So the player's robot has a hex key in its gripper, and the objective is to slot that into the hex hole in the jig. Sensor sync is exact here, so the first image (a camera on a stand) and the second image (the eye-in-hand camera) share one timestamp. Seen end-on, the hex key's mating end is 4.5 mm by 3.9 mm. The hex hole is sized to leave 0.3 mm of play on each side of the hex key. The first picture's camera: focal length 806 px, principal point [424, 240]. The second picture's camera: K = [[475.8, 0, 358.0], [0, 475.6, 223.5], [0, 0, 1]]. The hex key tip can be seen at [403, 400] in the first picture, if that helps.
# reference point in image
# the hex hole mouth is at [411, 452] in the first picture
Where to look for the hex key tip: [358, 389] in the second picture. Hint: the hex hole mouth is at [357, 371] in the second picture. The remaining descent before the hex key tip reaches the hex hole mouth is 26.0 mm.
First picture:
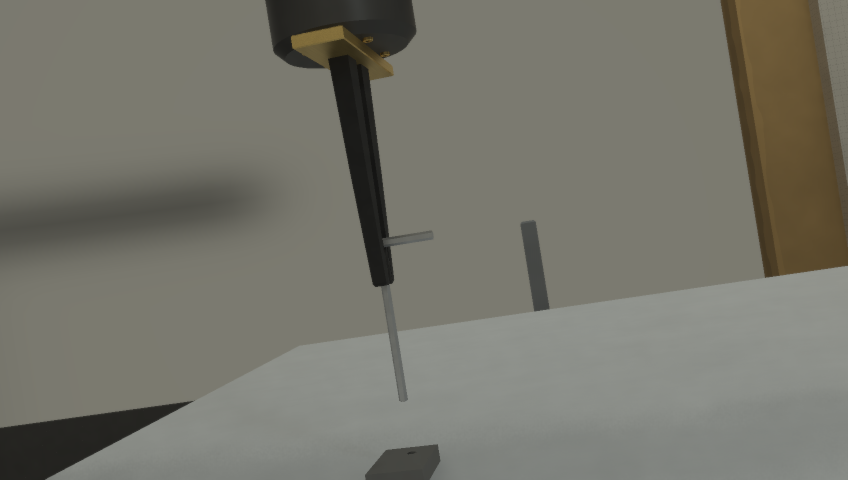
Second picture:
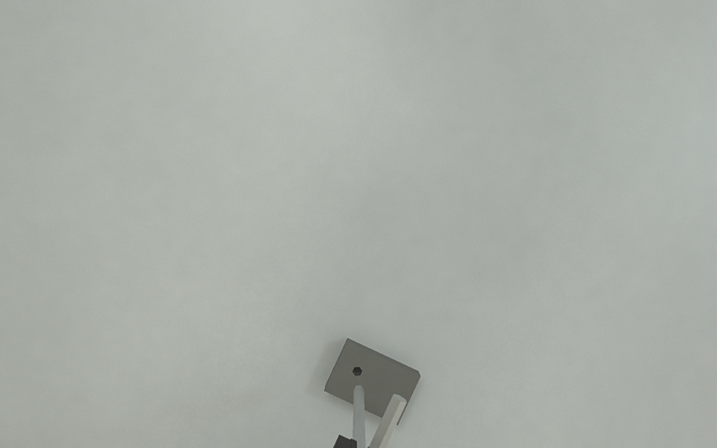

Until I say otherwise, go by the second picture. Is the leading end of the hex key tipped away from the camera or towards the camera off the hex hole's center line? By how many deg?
0 degrees
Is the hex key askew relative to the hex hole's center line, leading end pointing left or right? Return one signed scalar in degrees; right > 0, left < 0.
0
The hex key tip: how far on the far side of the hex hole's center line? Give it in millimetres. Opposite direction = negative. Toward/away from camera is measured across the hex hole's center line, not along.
0.1
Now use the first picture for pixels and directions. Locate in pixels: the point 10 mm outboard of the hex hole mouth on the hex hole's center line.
[408, 432]
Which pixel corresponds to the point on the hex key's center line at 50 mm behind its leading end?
[387, 300]
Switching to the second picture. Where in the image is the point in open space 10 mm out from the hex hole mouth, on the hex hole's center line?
[357, 377]
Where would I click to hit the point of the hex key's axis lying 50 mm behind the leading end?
[358, 440]
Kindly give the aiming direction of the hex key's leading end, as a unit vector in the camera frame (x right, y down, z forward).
[0.00, 0.00, 1.00]
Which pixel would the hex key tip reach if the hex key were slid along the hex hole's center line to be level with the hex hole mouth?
[358, 371]
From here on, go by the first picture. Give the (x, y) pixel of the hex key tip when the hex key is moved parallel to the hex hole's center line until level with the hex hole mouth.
[412, 453]
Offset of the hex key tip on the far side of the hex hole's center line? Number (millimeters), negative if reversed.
-0.8
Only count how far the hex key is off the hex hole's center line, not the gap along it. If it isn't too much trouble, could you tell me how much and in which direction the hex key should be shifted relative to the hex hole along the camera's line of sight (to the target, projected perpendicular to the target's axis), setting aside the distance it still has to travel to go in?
0.8 mm away from the camera
